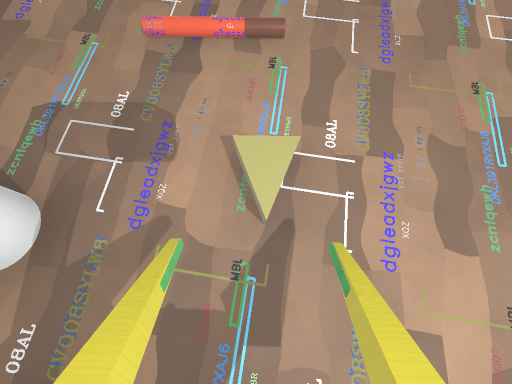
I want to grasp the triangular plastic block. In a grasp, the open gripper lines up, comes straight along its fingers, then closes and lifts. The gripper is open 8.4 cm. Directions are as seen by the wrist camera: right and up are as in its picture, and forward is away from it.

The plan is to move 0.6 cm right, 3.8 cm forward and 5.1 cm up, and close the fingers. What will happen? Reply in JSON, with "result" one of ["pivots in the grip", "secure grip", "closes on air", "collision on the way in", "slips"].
{"result": "secure grip"}

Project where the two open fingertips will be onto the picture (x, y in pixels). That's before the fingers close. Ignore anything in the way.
(208, 162) and (318, 165)

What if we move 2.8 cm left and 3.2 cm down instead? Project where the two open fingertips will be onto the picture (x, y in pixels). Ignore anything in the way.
(133, 297) and (280, 301)

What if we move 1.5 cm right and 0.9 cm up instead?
(209, 226) and (356, 229)
